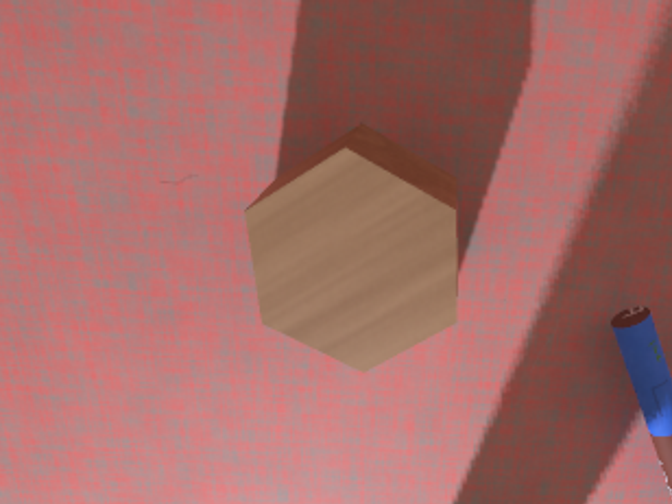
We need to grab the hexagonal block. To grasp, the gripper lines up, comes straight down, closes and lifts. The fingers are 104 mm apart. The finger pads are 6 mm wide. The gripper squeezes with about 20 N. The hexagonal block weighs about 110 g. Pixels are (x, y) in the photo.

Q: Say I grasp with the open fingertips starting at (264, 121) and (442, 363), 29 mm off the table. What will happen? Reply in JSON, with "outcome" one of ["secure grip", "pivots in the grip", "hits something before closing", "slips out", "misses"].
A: {"outcome": "secure grip"}
